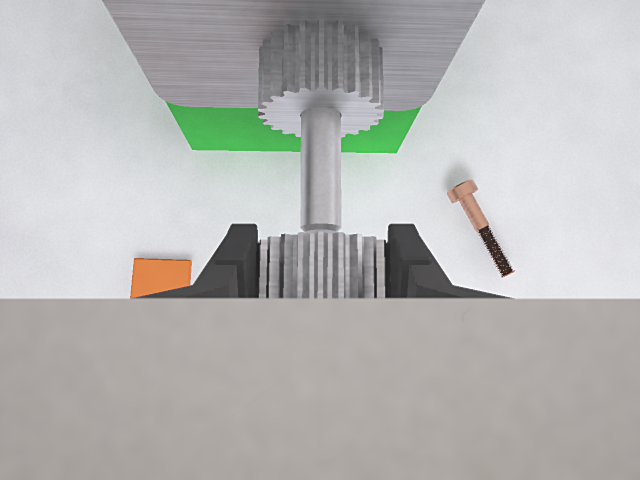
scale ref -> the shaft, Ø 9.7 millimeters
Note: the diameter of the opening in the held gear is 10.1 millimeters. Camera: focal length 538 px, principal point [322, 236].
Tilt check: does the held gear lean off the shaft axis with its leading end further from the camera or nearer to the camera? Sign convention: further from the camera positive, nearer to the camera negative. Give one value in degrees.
1

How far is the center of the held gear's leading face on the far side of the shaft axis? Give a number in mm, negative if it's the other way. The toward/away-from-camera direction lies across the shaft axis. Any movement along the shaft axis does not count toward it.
-1

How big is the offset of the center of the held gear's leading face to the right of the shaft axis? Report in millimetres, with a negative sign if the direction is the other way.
1

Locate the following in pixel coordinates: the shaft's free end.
[320, 232]

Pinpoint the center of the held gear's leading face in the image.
[323, 245]

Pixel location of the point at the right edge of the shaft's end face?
[336, 232]

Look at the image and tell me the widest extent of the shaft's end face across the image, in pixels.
31 px

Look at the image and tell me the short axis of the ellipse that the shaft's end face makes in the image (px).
6 px

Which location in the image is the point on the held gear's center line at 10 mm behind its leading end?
[323, 289]

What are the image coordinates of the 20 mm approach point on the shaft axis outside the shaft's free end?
[320, 319]

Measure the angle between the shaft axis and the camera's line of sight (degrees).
79 degrees

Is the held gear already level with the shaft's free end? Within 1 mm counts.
No

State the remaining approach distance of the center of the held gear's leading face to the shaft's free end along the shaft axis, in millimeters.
3 mm

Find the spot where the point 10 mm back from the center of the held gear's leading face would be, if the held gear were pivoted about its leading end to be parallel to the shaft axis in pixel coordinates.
[323, 289]

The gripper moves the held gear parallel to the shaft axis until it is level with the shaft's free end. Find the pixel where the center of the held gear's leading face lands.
[323, 231]

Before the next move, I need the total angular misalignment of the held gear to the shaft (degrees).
1 degree
